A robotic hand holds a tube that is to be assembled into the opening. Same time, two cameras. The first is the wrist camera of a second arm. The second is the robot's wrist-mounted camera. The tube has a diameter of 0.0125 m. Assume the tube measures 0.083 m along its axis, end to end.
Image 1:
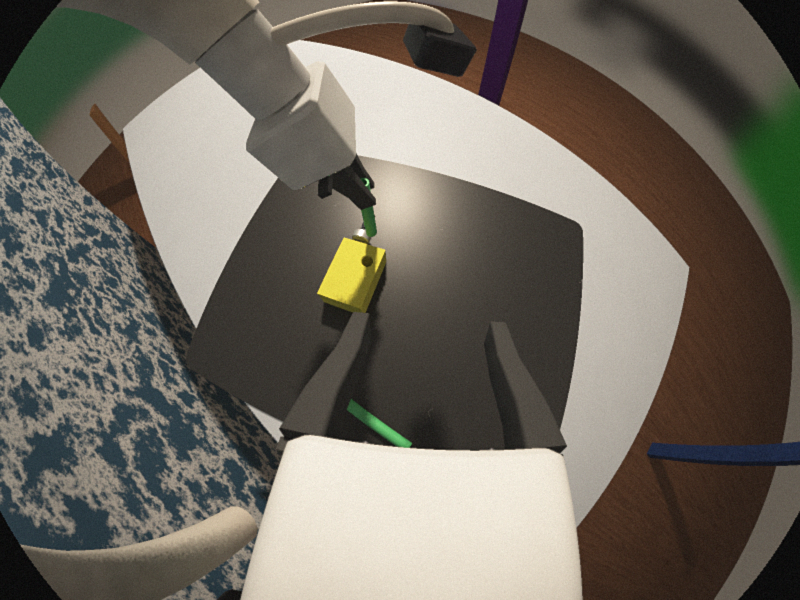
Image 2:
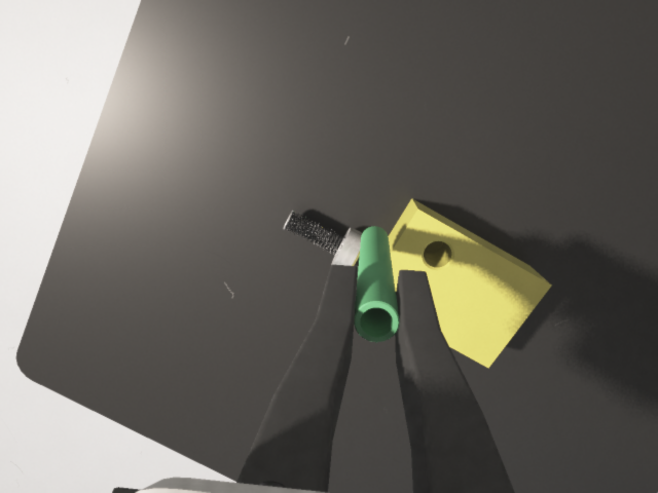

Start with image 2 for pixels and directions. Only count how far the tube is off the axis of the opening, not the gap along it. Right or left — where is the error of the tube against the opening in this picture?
Left
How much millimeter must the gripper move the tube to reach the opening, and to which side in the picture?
25.7 mm to the right
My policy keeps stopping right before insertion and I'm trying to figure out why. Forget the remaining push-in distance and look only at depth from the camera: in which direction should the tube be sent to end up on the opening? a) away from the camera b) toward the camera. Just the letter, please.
a
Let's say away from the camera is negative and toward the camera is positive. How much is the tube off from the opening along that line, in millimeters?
+19.0 mm
